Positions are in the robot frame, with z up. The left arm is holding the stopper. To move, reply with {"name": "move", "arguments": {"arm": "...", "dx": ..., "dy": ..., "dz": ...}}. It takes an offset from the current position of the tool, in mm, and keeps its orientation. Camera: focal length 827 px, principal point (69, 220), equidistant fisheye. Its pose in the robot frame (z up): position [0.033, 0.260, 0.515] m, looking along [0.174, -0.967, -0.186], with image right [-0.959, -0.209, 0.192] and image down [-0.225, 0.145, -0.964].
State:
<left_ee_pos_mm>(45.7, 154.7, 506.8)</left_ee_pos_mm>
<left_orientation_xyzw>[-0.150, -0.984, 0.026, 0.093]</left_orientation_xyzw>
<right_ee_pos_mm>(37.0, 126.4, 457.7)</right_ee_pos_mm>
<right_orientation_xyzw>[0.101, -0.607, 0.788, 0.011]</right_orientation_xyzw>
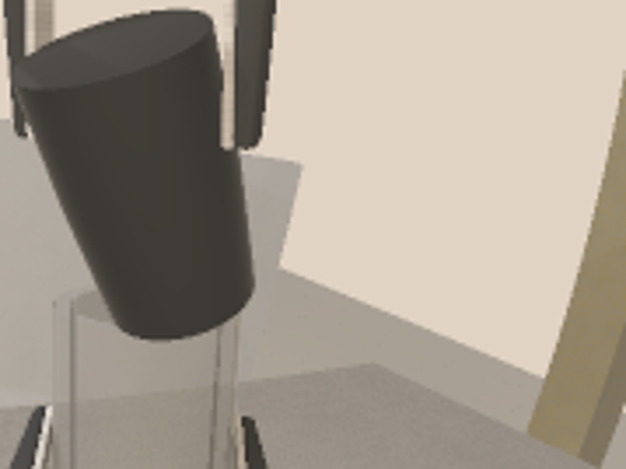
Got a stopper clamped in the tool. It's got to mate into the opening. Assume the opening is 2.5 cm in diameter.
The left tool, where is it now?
(45.7, 154.7, 506.8)
